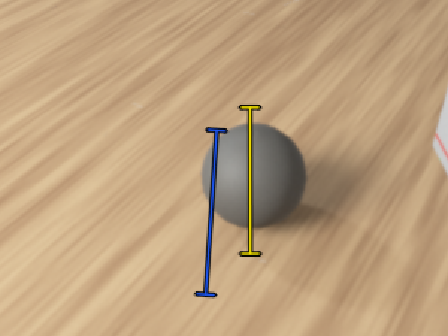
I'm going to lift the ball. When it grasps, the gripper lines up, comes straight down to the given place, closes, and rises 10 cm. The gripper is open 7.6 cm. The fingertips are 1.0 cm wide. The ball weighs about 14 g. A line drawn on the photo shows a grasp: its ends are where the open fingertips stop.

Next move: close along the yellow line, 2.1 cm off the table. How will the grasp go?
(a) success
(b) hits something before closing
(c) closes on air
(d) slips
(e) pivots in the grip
a
